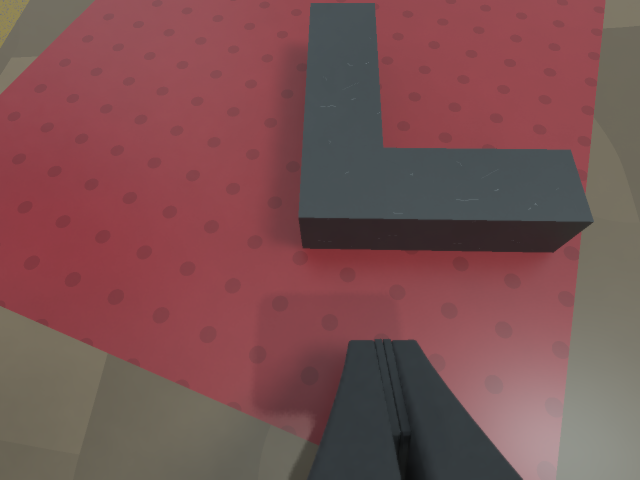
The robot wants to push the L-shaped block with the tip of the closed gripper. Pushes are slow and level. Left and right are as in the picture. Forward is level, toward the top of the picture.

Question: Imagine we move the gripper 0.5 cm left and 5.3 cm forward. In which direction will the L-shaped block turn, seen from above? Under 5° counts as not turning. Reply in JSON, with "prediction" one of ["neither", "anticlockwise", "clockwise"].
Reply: {"prediction": "clockwise"}
